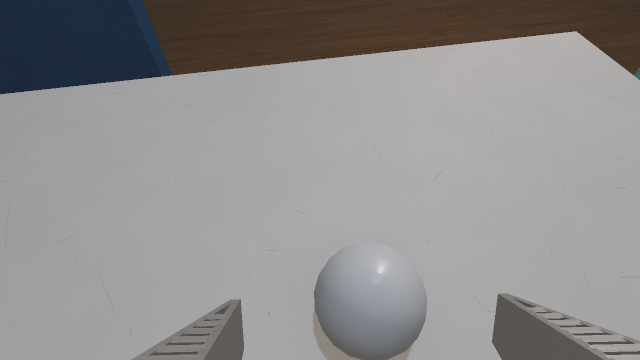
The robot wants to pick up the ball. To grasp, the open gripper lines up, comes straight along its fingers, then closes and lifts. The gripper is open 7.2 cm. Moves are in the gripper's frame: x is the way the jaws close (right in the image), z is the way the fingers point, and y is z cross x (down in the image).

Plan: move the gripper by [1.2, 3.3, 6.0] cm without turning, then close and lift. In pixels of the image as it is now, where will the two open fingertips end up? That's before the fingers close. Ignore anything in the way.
[297, 301] and [444, 298]

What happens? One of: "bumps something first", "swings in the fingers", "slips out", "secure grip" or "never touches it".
secure grip

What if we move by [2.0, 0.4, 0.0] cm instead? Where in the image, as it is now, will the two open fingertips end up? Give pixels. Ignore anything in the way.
[314, 334] and [562, 329]

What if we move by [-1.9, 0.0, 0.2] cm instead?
[176, 321] and [425, 315]

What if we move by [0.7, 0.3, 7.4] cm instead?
[287, 233] and [428, 231]
